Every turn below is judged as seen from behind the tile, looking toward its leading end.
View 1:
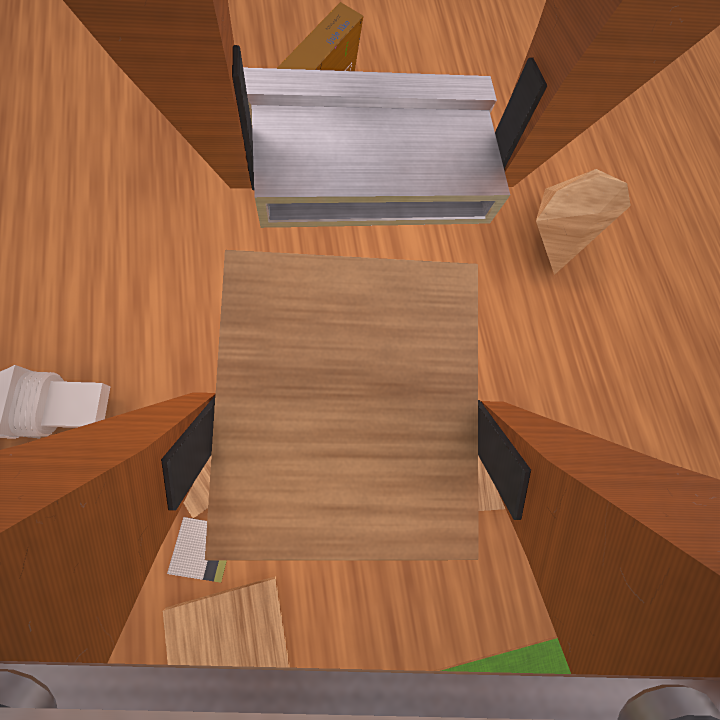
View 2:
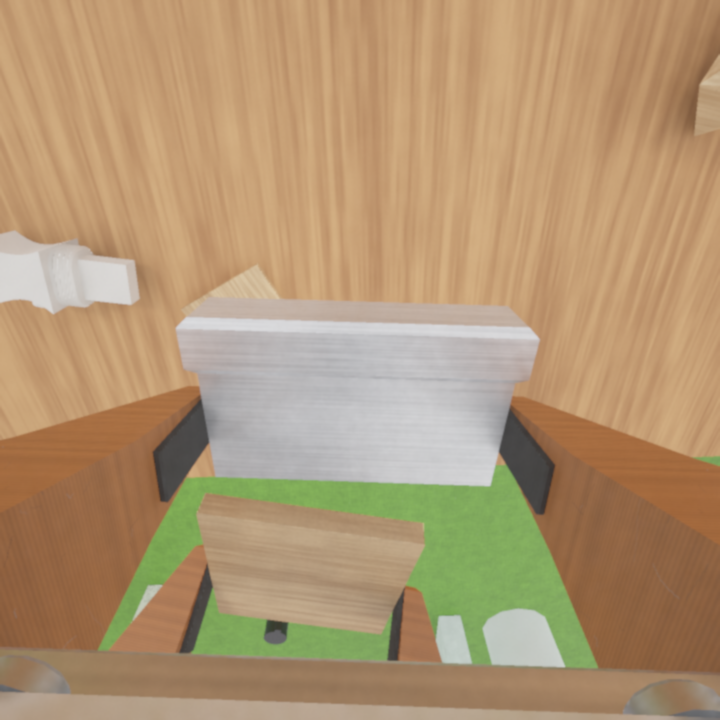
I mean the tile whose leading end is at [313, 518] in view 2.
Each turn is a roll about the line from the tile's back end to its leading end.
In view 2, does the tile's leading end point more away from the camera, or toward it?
toward

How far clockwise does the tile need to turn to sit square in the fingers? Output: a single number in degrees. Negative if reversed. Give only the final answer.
-4
